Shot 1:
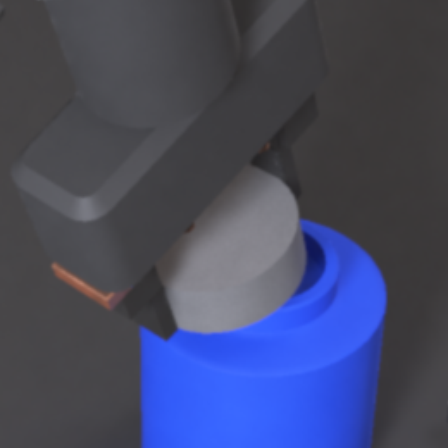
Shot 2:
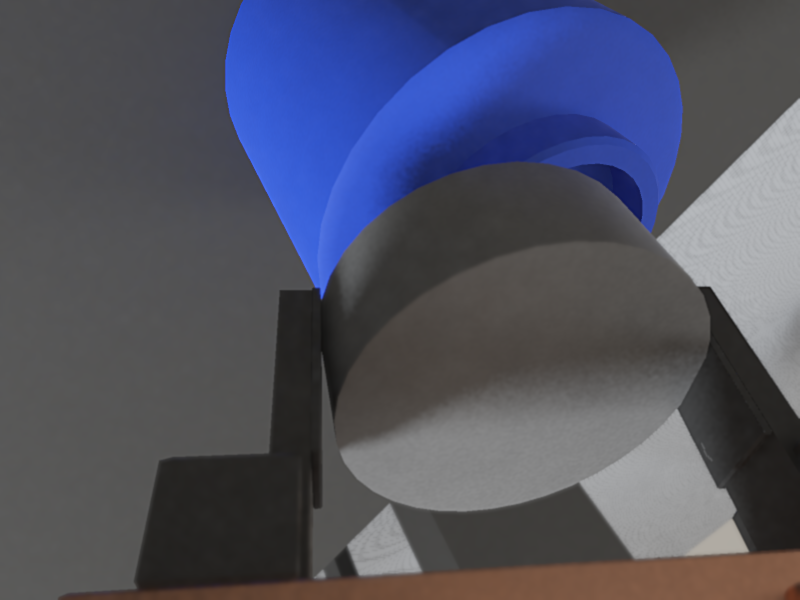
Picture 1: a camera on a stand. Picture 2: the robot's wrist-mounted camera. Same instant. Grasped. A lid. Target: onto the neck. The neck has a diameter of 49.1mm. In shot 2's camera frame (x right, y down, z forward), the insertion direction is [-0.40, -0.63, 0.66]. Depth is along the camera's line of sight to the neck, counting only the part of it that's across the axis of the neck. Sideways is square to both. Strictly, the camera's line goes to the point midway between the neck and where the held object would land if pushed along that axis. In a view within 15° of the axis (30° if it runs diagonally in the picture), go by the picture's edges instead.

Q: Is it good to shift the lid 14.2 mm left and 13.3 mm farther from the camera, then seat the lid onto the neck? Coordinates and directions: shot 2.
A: Not yet. That move goes the wrong way. Tilt the lid's rear end 8 degrees right and 10 degrees farther from the camera, pivoting on its leading end. Shift the lid 14.2 mm right and 13.3 mm farther from the camera. Then push it straight on.
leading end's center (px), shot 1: (221, 268)
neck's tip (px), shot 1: (264, 260)
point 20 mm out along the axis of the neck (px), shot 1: (266, 212)
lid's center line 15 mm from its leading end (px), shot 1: (214, 236)
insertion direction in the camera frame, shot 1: [0.05, 0.65, 0.75]
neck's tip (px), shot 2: (550, 261)
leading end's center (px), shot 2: (483, 310)
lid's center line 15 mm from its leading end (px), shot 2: (514, 377)
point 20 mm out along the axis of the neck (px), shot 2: (620, 334)
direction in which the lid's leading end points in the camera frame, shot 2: [-0.20, -0.63, 0.75]
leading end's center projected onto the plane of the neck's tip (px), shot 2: (459, 279)
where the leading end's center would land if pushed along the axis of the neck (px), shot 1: (221, 288)
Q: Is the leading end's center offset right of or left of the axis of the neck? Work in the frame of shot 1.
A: left
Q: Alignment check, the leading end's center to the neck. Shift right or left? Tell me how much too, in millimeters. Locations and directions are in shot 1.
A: right, 13.5 mm
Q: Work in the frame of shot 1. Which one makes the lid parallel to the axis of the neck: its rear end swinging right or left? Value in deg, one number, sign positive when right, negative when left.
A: 10
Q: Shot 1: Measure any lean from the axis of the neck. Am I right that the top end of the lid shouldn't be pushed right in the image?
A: No
